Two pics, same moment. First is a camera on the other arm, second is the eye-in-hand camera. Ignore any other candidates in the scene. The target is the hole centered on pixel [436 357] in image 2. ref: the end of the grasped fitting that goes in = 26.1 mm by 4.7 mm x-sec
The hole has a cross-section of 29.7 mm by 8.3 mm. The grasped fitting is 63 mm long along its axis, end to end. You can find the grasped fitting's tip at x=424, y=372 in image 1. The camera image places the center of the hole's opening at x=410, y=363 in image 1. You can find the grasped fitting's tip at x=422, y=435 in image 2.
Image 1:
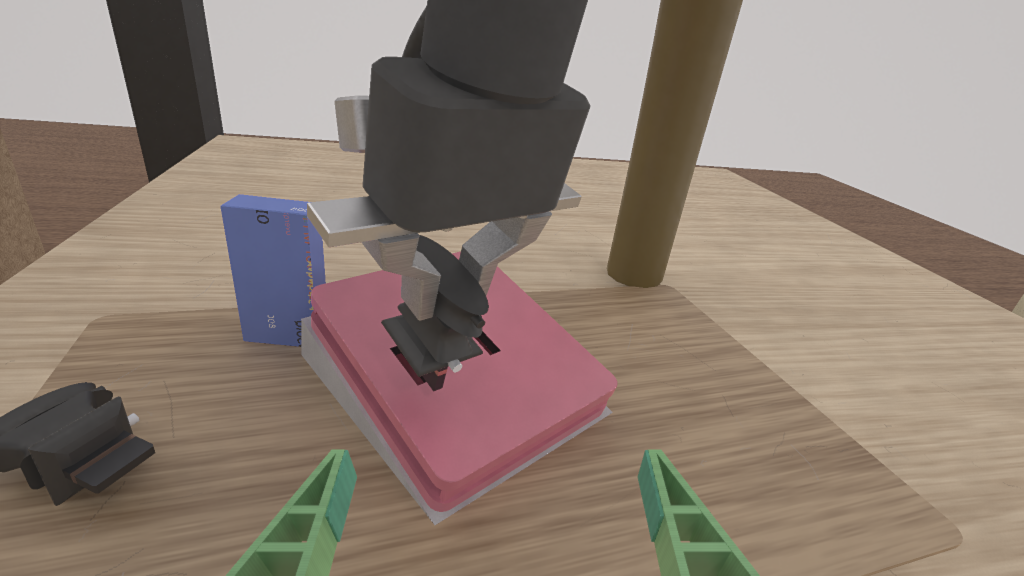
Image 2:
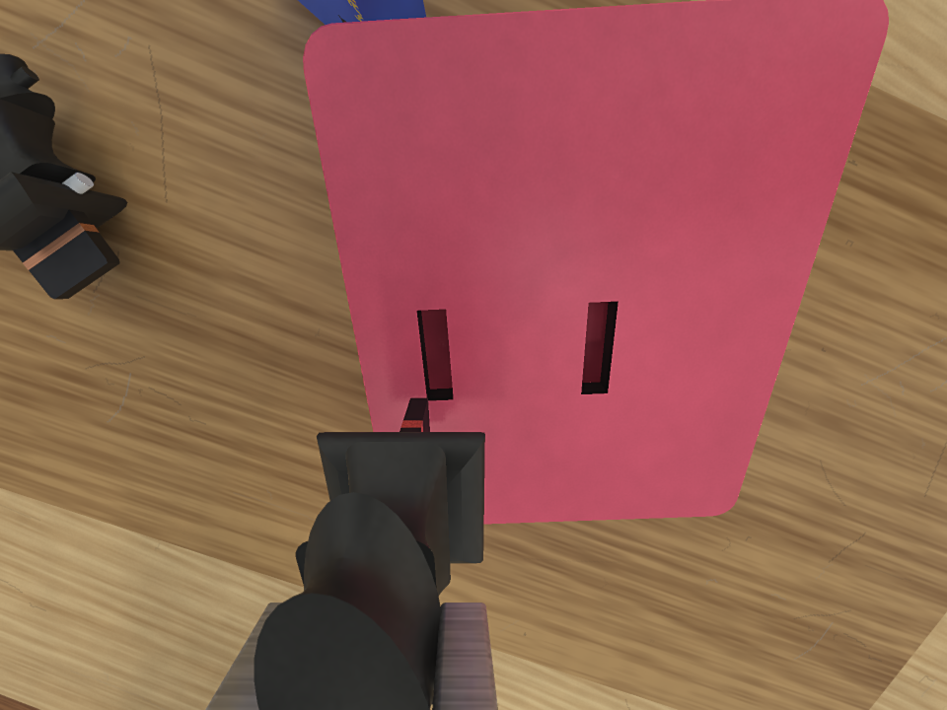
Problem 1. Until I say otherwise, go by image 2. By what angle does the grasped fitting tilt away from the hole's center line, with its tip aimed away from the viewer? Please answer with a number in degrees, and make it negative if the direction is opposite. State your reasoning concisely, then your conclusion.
Tip at x=422, y=435
50 mm back along its center line: x=380, y=627
If it were straight, that would be at x=380, y=627
The difference has a component of 0.0 px away from the viewer
At about 3.87 px/mm, that's 0.0 / 3.87 = 0.0 mm
Its back end leans asin(0.0 / 50) = 0° that way
Final answer: 0
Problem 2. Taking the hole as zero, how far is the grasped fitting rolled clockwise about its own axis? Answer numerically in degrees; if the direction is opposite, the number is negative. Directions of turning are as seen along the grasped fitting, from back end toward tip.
3
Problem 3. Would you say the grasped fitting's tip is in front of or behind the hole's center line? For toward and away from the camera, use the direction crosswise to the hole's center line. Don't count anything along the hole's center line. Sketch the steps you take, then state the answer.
Image 2: tip at x=422, y=435, hole at x=436, y=357
Image 1: tip at x=424, y=372, hole at x=410, y=363
Let g be the gap along the axis, d the offset away from image 2's camera, and s the offset to the right in image 2
s ≈ 1.2 mm
In image 2 it looks 22.6 mm out along the axis: 0.42 g + 0.91 d - 0.01 s = 22.6
In image 1 it looks -3.1 mm out along the axis: 0.68 g - 0.68 d + 0.26 s = -3.1
Solving: g = 13.6 mm, d = 18.6 mm
Final answer: Behind
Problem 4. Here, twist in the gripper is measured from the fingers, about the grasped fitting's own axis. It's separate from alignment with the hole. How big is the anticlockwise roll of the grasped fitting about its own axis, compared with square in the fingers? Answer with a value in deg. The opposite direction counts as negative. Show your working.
Across its tip, its midline runs from x=414, y=435 to x=430, y=435
Square in the fingers, that would run from x=414, y=435 to x=430, y=435
So it's rolled about 0°
Final answer: 0
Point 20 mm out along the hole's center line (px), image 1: x=414, y=337
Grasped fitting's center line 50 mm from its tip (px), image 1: x=440, y=295
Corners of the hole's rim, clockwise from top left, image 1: x=389, y=348, x=402, y=343, x=431, y=380, x=417, y=385
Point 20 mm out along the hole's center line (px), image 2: x=428, y=390
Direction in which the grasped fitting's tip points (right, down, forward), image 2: [0.00, -0.40, 0.92]
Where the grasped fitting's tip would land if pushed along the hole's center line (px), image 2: x=428, y=409
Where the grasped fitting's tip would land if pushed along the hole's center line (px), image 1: x=421, y=390
